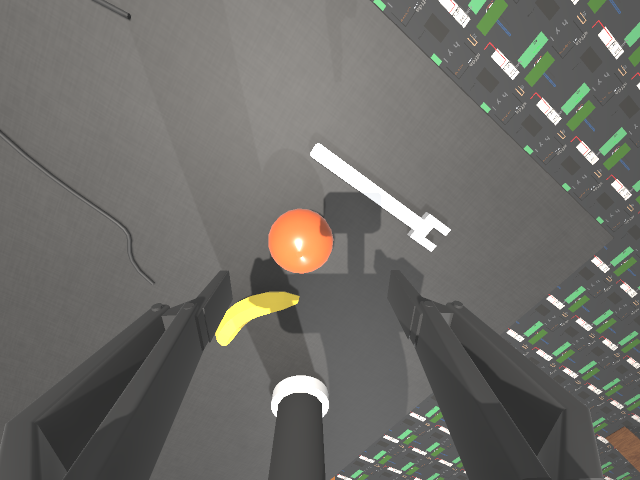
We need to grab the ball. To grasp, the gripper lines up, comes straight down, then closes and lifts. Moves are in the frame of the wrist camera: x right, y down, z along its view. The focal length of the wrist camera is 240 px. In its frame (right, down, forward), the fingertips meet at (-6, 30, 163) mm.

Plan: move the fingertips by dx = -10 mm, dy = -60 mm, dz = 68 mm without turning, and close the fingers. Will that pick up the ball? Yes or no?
No

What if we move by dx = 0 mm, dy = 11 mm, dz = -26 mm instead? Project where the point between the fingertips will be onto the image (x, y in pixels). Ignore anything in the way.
(309, 313)

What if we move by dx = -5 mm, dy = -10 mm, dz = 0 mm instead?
(302, 270)

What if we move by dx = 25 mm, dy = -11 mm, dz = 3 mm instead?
(346, 267)

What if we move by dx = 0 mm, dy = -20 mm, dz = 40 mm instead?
(312, 252)
